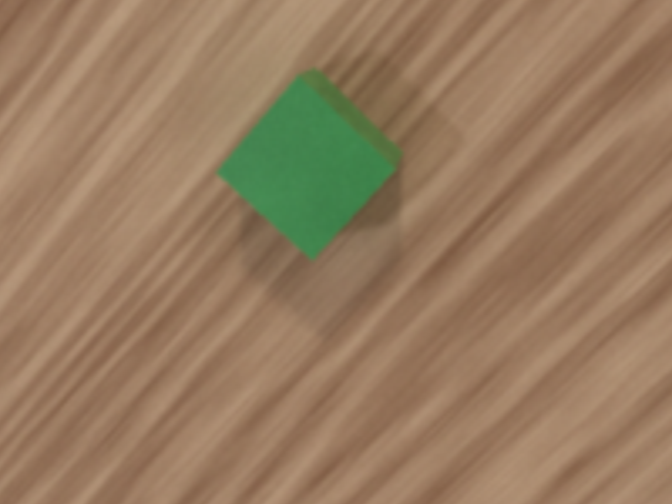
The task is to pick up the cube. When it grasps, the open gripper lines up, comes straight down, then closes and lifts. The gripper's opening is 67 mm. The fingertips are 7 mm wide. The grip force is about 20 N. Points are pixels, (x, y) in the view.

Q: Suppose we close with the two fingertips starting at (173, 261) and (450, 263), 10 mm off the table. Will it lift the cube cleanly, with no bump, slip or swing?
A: No
